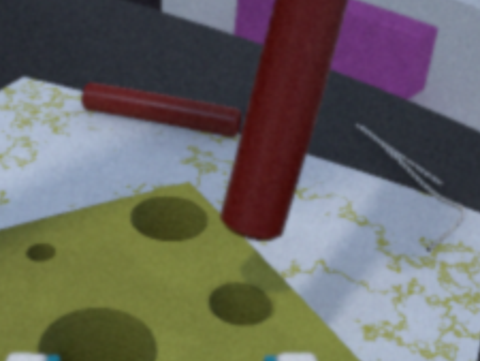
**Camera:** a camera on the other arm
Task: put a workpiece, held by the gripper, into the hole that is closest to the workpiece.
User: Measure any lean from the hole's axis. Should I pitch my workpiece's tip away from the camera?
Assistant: Yes.
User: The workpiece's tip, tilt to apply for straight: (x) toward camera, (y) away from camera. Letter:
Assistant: y
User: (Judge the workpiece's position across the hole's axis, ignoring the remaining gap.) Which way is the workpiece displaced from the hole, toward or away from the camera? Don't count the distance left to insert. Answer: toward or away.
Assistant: toward
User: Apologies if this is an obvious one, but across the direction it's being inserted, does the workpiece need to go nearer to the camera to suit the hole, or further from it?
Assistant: further
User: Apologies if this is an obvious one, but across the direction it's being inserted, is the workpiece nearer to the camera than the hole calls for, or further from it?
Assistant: nearer
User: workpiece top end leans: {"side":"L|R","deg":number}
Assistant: {"side":"R","deg":7}
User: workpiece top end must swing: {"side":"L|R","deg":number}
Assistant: {"side":"L","deg":7}
